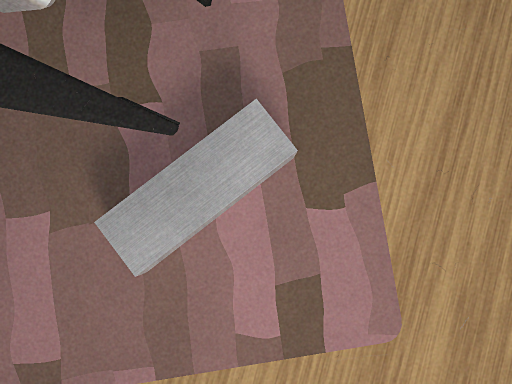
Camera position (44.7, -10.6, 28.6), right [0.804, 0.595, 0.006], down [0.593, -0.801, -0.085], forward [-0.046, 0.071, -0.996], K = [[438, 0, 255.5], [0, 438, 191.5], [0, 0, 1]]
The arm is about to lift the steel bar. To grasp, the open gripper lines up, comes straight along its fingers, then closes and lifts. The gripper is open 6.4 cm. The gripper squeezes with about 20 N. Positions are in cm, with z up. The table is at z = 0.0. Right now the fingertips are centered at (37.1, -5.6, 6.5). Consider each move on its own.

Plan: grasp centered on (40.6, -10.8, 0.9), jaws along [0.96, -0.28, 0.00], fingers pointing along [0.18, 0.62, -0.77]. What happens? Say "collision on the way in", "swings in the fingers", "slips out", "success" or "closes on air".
success

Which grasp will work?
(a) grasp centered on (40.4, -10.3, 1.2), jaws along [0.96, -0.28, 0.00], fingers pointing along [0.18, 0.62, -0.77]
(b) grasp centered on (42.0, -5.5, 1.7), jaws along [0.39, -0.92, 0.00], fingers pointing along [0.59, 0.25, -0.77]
(a)

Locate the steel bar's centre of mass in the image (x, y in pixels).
(199, 188)

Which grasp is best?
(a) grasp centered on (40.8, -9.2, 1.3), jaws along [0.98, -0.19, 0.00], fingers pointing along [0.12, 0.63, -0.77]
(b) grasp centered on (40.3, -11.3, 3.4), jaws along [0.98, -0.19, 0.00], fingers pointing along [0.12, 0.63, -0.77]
(a)

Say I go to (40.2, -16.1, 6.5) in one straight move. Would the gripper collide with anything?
No
